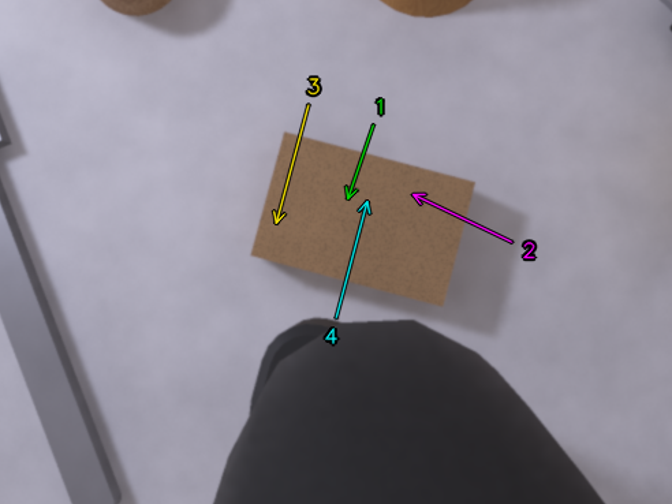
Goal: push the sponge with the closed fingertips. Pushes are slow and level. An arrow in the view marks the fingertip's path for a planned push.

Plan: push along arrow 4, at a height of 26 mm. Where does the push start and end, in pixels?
From [336, 317] to [367, 201]

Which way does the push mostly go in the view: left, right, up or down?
up

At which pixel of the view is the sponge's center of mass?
[363, 220]

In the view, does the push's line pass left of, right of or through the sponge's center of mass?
Through it

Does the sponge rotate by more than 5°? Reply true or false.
false
